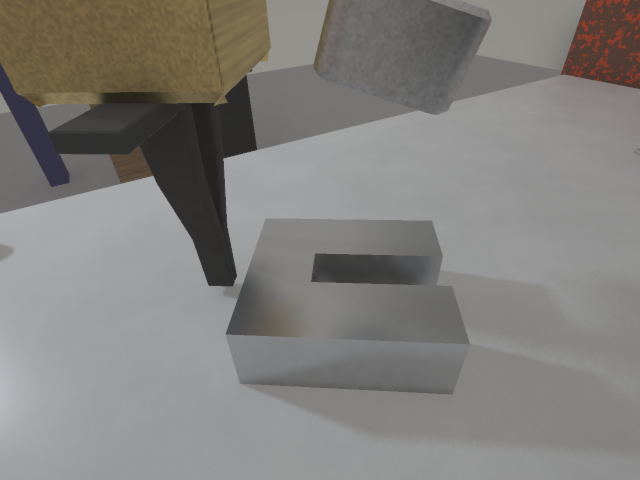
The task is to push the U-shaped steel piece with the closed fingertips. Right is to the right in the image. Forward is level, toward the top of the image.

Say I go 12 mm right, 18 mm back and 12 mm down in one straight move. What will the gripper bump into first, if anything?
The table
